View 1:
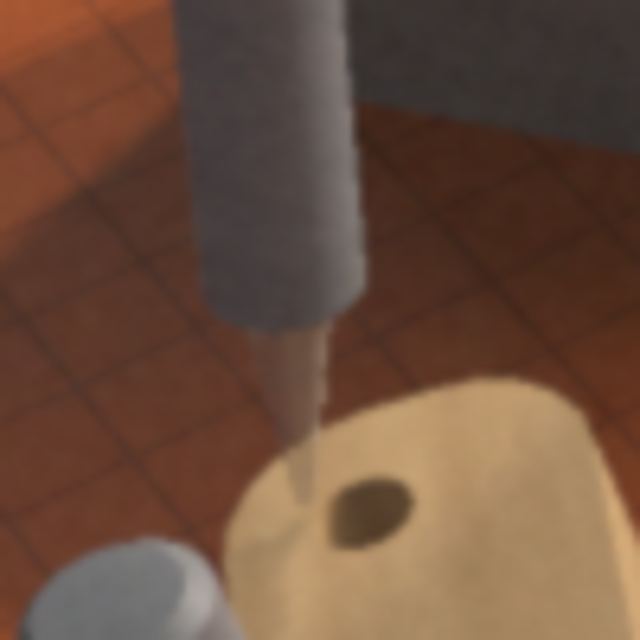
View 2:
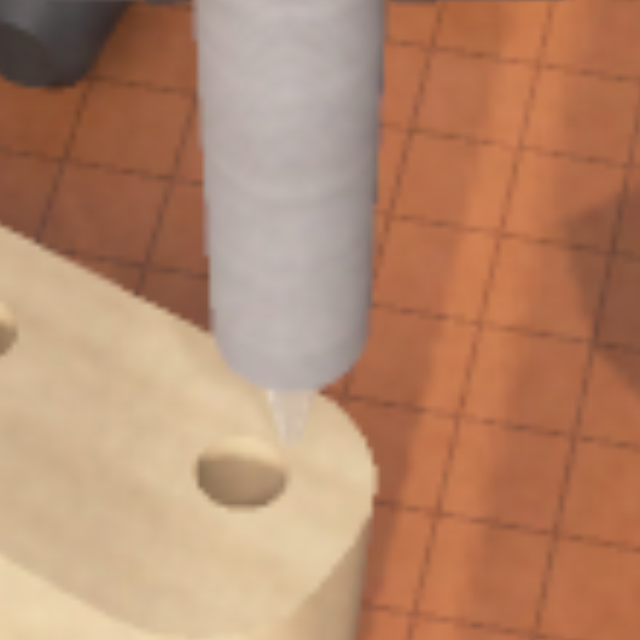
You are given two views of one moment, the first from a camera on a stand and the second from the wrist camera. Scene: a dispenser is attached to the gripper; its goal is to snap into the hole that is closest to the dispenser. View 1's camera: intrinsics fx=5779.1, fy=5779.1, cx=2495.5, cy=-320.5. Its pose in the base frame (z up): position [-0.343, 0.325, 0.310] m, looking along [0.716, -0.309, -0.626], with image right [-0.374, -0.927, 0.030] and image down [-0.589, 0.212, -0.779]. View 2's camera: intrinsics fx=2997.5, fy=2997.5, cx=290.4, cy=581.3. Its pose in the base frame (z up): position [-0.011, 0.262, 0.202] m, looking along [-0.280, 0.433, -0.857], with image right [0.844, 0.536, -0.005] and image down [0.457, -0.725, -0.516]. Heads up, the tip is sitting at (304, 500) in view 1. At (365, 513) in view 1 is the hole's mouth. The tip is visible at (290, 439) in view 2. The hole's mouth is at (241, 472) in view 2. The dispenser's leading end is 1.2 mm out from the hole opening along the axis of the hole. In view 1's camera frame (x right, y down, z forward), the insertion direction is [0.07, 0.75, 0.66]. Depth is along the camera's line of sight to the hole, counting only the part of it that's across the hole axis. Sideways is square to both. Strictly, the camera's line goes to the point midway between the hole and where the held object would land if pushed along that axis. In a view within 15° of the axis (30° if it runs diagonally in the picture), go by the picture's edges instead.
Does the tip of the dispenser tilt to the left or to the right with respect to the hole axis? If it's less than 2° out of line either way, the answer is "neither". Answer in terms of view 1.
Left
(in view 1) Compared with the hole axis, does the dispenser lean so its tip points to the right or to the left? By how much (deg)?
Left, 15°
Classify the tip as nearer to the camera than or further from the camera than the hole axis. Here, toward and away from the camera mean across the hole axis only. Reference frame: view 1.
Further
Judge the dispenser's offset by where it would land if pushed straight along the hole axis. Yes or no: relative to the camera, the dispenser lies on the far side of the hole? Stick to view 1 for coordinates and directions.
Yes
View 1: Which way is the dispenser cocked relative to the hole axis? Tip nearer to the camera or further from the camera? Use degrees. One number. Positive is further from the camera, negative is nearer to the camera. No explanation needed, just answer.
-2
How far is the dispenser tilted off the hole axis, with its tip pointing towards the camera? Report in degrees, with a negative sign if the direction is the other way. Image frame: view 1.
2
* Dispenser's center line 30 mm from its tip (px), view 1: (265, 102)
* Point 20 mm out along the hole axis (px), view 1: (258, 292)
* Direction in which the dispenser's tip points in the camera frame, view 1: [-0.12, 0.85, 0.51]
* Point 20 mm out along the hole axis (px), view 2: (256, 257)
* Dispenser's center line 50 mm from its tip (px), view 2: (290, 4)
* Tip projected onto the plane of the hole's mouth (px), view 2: (289, 452)
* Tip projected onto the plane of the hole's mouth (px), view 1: (310, 513)
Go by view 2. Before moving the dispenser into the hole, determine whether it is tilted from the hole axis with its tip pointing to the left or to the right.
Right
